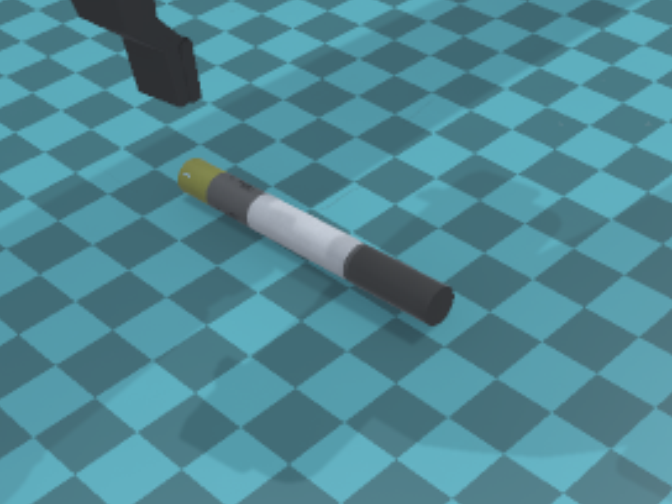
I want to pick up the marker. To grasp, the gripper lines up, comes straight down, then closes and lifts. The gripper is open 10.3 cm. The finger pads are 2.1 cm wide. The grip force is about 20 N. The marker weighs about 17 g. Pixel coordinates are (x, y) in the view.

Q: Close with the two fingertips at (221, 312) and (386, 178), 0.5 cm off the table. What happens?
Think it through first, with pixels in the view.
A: Way in: clear.
The fingers overlap it by 1.2 cm from their tips.
Width at the pads: 1.7 cm
Once gripped, the pads press on it head-on.
Weight: about 17 g
Center of mass: (307, 236), 0.1 cm horizontally from the middle of where it's gripped
The pads can hold that.
Answer: It's held firmly, and lifts cleanly.
